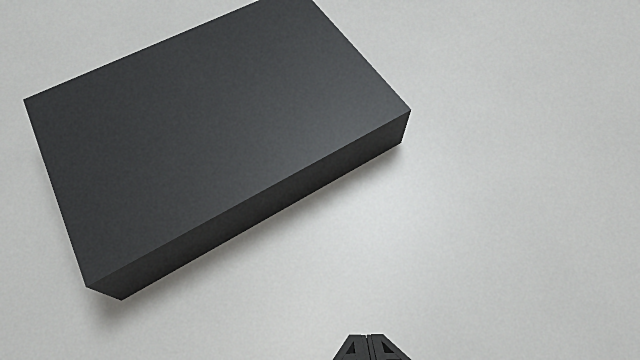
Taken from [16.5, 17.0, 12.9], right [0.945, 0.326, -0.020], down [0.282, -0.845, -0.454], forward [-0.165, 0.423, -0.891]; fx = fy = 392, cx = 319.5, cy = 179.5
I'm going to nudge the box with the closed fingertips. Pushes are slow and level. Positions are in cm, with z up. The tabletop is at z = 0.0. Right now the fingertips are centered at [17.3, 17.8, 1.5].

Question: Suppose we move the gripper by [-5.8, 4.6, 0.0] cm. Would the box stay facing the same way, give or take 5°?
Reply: Yes.

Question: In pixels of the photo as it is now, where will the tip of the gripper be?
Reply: [239, 154]

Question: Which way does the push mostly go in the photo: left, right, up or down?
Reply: up

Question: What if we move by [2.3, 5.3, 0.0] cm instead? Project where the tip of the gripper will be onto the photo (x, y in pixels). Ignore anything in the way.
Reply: [485, 206]

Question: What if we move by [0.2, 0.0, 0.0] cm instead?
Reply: [373, 359]

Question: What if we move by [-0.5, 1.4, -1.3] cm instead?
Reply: [358, 307]

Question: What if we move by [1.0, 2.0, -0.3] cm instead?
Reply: [417, 298]

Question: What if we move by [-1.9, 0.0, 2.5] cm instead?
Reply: [291, 319]
